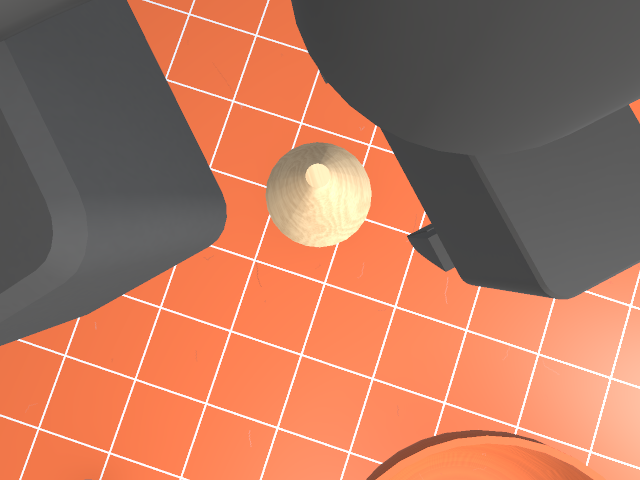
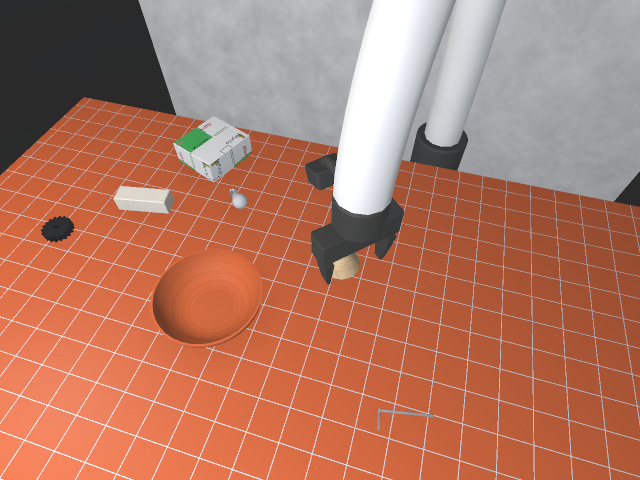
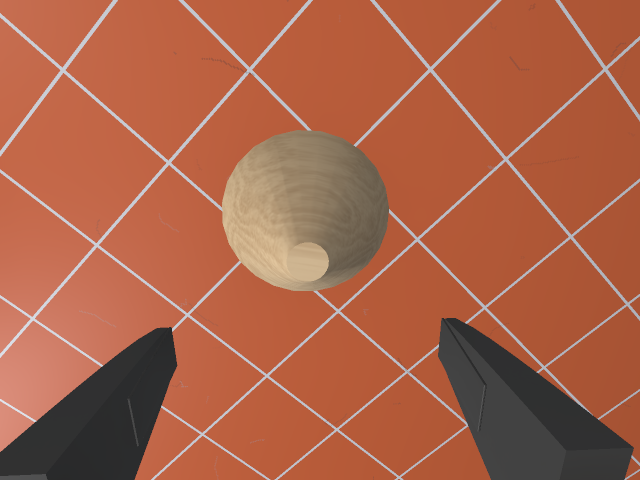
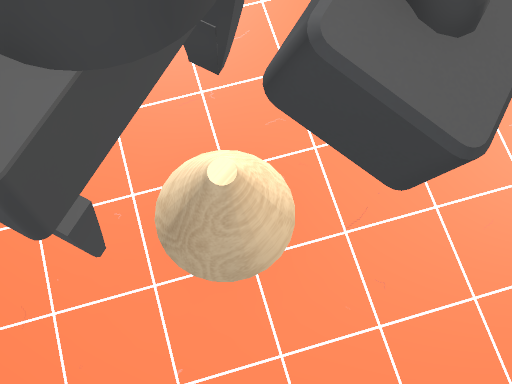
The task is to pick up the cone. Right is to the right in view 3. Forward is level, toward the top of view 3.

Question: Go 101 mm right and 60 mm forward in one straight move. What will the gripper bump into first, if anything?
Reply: The cone
